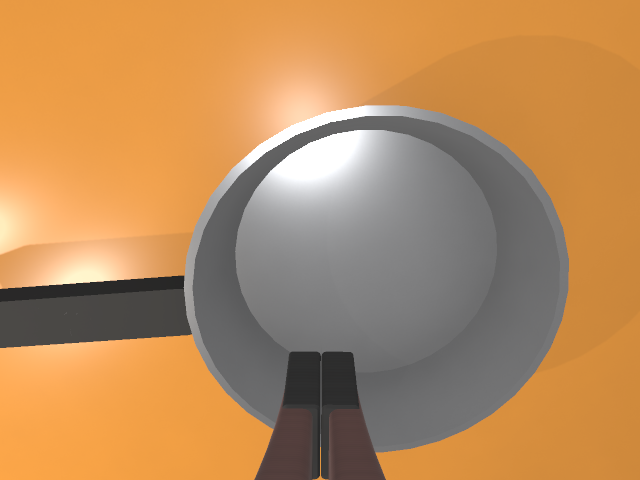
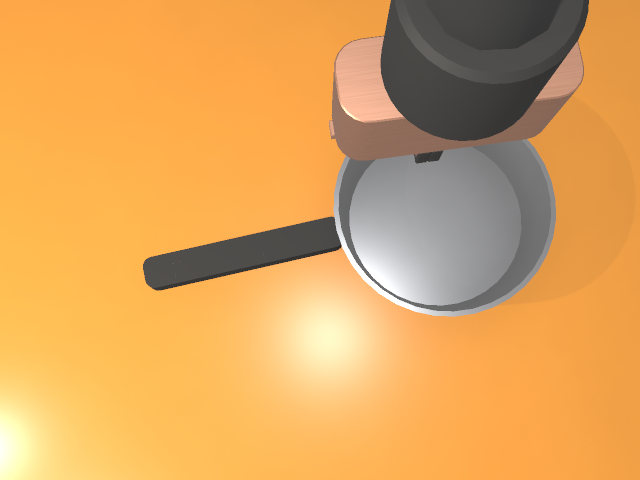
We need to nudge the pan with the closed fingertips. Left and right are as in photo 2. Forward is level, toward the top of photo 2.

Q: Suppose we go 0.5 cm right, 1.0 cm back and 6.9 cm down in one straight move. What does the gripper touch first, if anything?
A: Nothing
